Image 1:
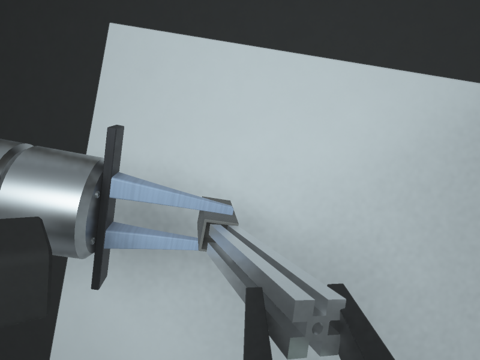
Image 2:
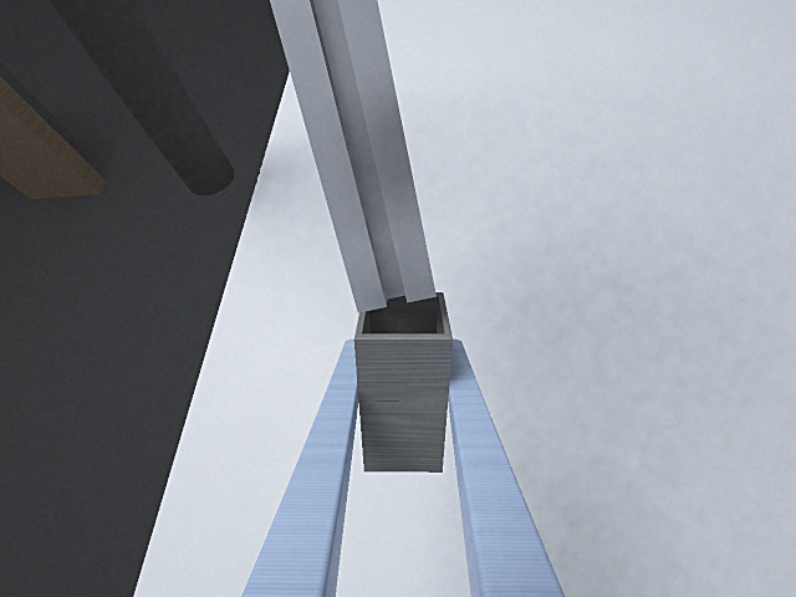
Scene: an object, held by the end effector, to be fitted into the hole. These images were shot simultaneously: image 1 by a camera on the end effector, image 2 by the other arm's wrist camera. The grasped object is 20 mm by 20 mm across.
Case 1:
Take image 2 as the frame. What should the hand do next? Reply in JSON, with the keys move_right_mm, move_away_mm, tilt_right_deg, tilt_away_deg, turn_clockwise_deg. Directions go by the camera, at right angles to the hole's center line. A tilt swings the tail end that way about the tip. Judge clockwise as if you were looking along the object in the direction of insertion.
{"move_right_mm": 1.7, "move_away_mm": -1.9, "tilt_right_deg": 12, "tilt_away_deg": -9, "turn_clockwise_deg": 2}
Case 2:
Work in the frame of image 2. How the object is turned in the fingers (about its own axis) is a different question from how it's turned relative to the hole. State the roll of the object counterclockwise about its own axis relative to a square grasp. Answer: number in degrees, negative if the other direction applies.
-10.3
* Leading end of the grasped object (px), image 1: [222, 239]
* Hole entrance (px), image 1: [218, 237]
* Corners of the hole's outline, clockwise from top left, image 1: [206, 222], [235, 226], [230, 252], [201, 249]
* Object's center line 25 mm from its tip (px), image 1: [233, 249]
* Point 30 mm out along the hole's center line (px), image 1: [222, 258]
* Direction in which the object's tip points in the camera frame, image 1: [-0.32, -0.09, 0.94]
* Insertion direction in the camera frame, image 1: [-0.14, -0.28, 0.95]
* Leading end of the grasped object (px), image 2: [397, 291]
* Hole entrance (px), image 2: [403, 312]
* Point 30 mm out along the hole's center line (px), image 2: [403, 203]
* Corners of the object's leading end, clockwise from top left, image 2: [364, 287], [430, 273], [436, 296], [357, 312]
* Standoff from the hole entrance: 6 mm
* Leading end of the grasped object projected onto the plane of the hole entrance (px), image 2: [397, 309]
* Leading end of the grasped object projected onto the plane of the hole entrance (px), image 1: [221, 235]
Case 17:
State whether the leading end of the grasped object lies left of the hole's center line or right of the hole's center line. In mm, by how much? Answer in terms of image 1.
2 mm right
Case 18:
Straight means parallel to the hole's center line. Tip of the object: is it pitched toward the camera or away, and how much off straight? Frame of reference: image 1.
Away, 8.7°
